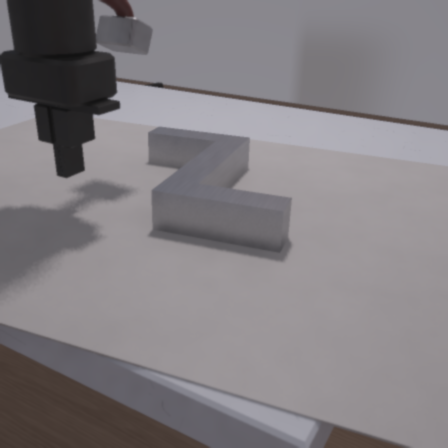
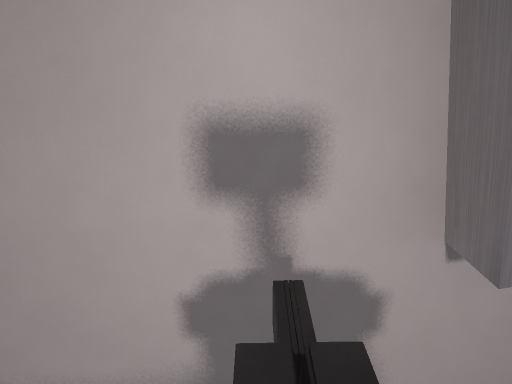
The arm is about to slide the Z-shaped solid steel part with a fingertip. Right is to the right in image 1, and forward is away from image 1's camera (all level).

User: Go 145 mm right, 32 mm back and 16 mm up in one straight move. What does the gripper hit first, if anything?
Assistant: Nothing
